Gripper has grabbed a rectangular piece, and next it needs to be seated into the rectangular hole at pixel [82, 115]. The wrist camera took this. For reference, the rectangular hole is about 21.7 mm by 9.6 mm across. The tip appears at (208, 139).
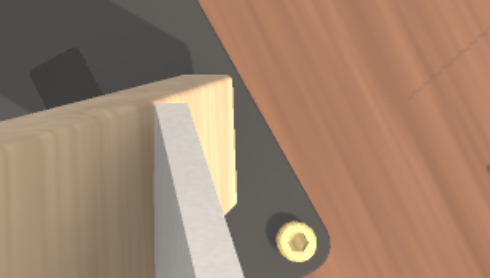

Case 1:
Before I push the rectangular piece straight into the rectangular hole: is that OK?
Not yet. Swing the rectangular piece's back end 20 deg right and 7 deg up in the image, pivoting on its tip. Twist it 28 deg counterclockwise, as seen from its back end. Move the rectangular piece 20 mm left and 4 mm up in the image. Then slide it straight in.
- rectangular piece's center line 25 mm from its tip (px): (167, 162)
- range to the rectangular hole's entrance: 16.2 cm
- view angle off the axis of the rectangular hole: 1 deg

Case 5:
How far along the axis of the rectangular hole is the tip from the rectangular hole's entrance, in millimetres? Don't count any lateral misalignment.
Hard to tell when looking along the axis: probably 0 to 5 mm. A look from the side would settle it.
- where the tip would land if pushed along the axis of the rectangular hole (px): (206, 139)
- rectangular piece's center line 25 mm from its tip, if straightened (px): (231, 139)
